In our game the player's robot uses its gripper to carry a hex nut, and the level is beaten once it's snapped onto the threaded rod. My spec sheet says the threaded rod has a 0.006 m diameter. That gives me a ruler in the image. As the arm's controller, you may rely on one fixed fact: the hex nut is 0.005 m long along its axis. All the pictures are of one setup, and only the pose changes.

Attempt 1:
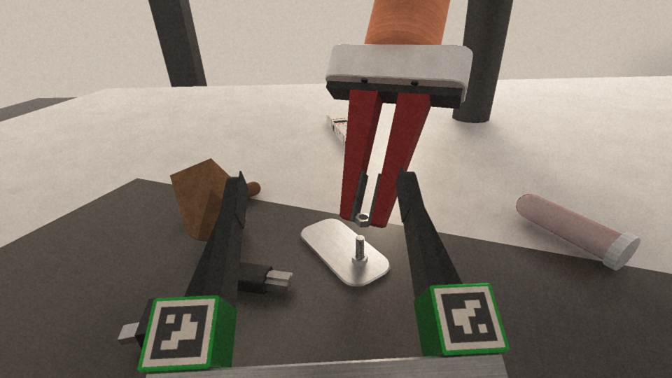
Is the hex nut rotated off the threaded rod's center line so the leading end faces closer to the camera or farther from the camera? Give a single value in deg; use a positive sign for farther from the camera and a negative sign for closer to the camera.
+1

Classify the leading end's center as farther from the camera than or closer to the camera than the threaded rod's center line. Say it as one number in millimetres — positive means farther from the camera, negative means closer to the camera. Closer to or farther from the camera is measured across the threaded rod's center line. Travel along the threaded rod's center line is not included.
+6.3

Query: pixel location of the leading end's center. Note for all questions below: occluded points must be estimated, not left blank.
[363, 223]

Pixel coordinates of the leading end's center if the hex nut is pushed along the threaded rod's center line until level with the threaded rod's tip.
[362, 231]

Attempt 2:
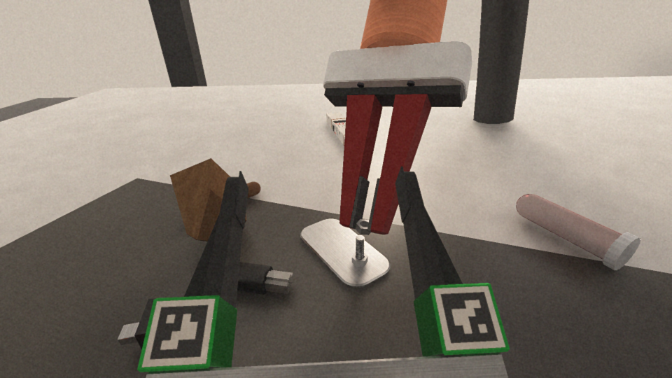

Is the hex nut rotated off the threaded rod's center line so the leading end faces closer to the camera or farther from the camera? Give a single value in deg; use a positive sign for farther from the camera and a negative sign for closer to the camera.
+3

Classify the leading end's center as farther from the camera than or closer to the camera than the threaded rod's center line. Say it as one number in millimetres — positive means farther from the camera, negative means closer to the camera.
-0.9

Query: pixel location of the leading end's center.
[363, 230]

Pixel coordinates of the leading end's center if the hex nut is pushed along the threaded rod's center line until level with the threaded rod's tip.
[363, 238]

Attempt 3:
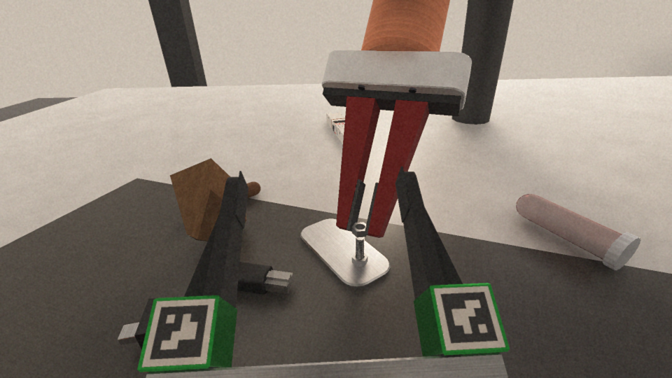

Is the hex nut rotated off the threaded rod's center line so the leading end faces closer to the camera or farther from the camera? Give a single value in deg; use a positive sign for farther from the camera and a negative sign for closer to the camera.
0

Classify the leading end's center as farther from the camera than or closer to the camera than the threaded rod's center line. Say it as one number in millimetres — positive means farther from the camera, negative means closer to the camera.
0.0

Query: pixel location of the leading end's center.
[360, 233]

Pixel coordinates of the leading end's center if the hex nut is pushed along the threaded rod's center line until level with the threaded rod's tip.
[360, 237]

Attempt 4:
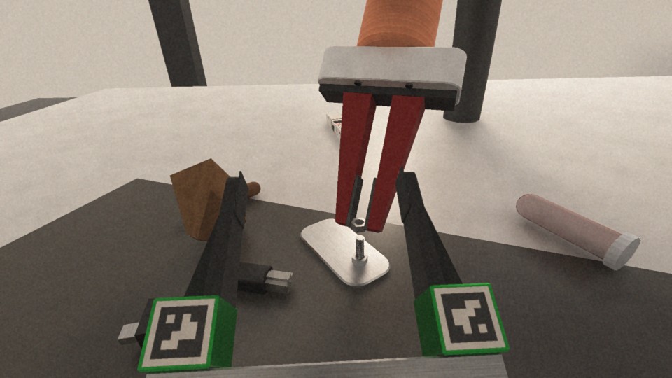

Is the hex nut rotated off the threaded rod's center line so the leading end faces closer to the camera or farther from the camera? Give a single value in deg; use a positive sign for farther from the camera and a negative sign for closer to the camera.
0

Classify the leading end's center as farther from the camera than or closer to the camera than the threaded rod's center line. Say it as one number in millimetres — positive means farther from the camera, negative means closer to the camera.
+1.9

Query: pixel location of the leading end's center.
[359, 228]

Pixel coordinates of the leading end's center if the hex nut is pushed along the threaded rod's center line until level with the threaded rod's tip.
[359, 235]

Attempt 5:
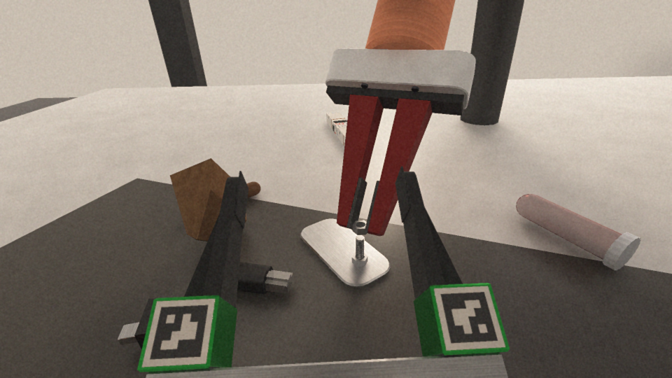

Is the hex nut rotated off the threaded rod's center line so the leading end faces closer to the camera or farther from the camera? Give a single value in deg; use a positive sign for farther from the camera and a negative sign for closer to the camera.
-2

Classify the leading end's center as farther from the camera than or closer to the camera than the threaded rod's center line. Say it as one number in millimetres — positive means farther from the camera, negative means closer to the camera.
+1.1

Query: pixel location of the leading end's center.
[360, 231]

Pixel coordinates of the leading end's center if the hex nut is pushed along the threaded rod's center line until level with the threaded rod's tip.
[360, 236]
